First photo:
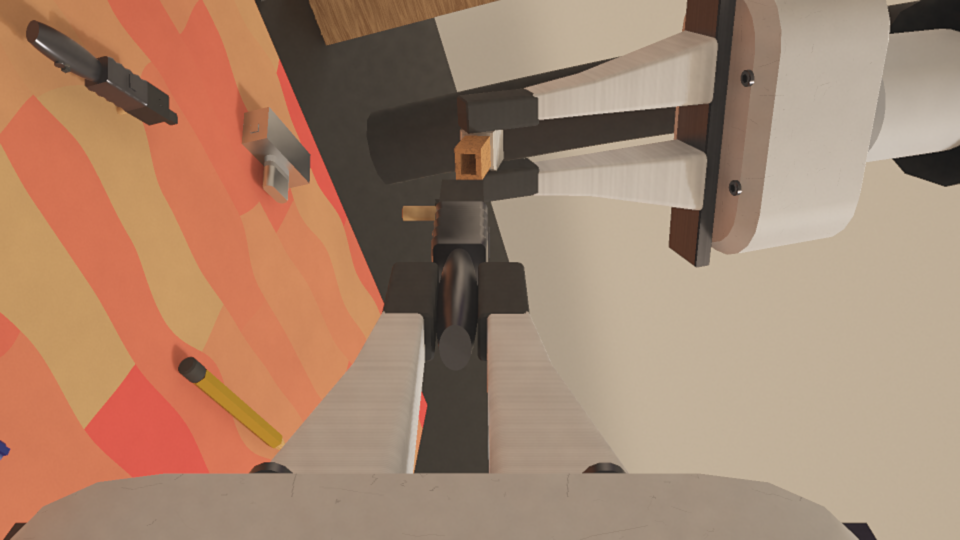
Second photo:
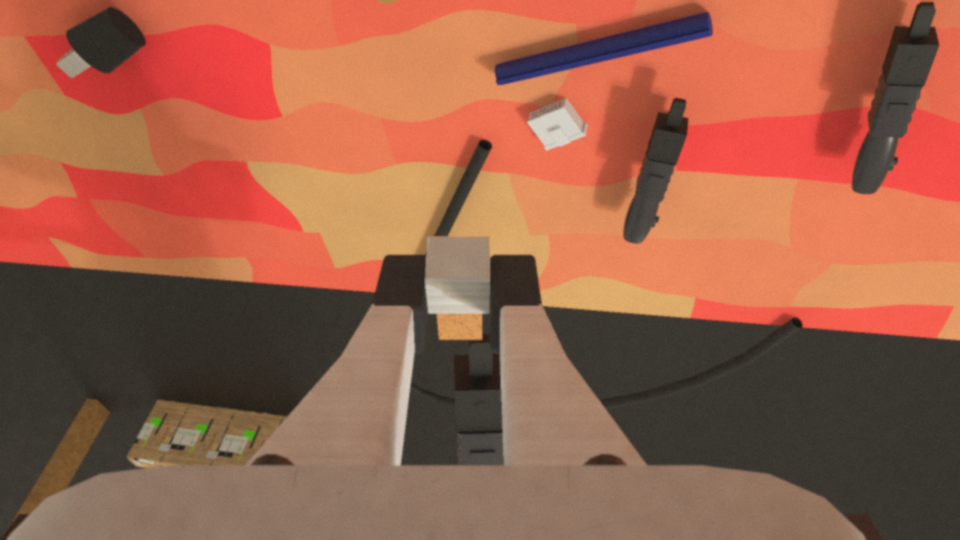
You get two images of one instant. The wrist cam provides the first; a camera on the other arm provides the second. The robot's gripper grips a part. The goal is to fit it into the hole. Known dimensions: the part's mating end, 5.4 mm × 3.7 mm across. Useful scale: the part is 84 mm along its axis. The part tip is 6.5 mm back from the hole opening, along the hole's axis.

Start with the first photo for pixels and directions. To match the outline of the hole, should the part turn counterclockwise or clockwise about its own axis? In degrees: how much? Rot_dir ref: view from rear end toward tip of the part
counterclockwise, 2°

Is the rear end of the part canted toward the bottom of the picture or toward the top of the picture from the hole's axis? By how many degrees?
0°

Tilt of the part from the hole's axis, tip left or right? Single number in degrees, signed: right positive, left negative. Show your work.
Tip at (463, 186)
50 mm back along its center line: (459, 264)
If it were straight, that would be at (412, 262)
The difference has a component of 46.5 px right
At about 4.42 px/mm, that's 46.5 / 4.42 = 10.5 mm
Its rear end leans asin(10.5 / 50) = 12° that way, so its tip points left
Answer: -12

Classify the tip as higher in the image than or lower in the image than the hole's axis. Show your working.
Tip at (463, 186), hole at (468, 164)
Gap along the axis ≈ 6.5 mm
Pushed straight in, it lands at (468, 178)
Its miss has a component of 14.6 px toward the bottom of the picture
Scale that way ≈ 3.37 px/mm
Offset = 14.6 / 3.37 = 4.3 mm
Answer: lower

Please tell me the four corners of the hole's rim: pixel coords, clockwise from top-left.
(460, 153), (475, 154), (476, 174), (461, 174)

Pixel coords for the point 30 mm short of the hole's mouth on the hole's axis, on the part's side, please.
(441, 201)

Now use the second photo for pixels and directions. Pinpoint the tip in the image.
(480, 338)

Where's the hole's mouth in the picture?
(460, 324)

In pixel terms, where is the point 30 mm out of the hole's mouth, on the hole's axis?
(463, 383)

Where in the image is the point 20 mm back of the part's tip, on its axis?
(481, 392)

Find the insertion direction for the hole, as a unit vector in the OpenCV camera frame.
[0.00, -0.56, -0.83]

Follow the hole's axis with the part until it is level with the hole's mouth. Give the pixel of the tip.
(480, 324)
